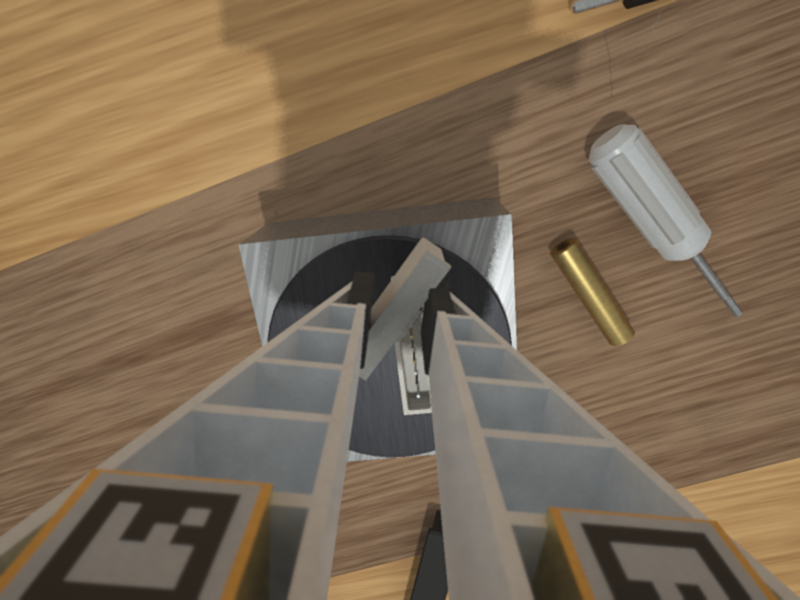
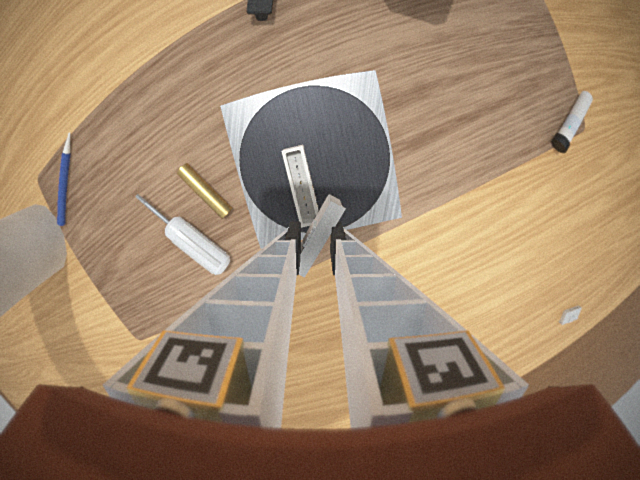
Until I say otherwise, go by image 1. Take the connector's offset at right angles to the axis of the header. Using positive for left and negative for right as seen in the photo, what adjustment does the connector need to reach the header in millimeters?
-6.2 mm
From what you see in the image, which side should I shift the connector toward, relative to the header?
The right
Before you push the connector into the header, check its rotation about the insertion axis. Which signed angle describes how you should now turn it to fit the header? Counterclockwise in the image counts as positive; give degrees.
+41°
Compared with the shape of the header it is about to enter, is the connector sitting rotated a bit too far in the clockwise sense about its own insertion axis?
Yes
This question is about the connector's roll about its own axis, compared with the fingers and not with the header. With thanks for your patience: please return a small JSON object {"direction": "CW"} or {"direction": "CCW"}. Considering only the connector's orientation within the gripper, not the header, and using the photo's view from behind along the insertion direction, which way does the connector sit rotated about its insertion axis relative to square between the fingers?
{"direction": "CW"}
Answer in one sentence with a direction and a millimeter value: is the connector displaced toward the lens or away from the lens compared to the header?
It is displaced 20.9 mm toward the lens.
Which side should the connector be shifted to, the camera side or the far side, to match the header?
The far side, 20.9 mm.
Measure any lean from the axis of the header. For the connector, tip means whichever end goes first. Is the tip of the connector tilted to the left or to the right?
The tip is tilted to the left.
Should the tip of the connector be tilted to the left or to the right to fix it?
The tip should be tilted to the right.
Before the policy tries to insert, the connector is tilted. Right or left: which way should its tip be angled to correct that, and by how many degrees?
Right, 2 degrees
